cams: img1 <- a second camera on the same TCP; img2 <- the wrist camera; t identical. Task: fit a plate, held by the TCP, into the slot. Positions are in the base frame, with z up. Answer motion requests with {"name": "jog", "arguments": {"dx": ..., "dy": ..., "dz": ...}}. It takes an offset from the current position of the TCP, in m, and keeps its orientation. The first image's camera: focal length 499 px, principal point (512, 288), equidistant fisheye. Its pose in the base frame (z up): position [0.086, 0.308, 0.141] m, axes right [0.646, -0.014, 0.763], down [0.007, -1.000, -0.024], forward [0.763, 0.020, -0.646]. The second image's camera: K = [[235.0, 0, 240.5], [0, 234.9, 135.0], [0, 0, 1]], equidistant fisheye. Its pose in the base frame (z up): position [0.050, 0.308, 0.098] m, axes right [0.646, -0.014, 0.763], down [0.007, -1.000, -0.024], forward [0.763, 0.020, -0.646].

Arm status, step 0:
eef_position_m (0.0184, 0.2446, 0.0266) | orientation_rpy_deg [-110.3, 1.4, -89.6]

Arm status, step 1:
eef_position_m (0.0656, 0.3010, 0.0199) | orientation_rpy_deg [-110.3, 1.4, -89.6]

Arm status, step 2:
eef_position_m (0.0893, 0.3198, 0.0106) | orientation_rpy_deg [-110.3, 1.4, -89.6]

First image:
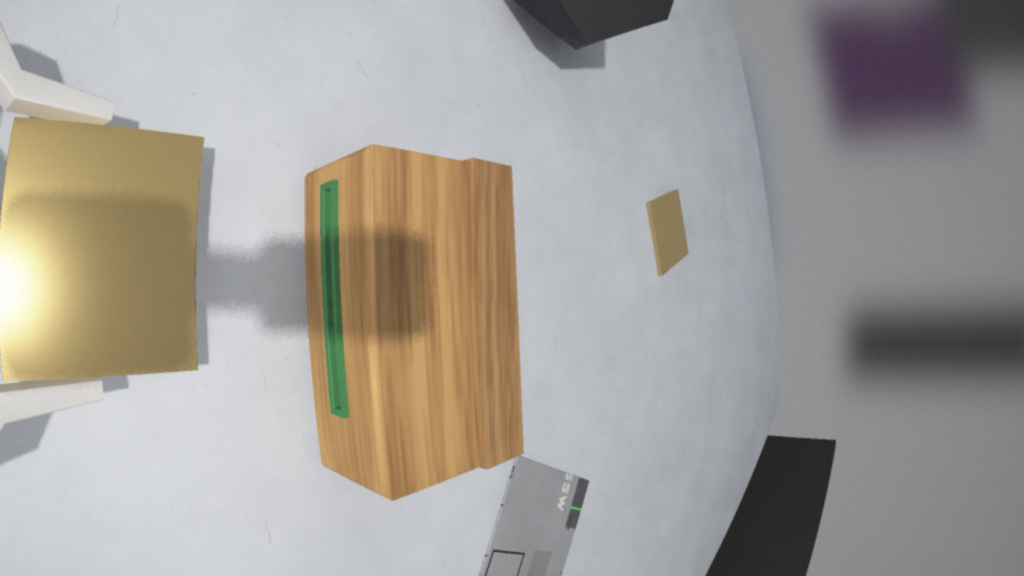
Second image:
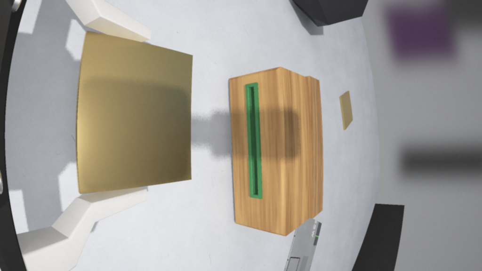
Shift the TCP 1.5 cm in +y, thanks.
{"name": "jog", "arguments": {"dx": 0.0000, "dy": 0.0150, "dz": 0.0000}}
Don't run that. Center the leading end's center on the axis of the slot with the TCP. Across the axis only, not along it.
{"name": "jog", "arguments": {"dx": 0.0006, "dy": -0.0137, "dz": 0.0108}}
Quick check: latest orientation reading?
[-110.3, 1.4, -89.6]
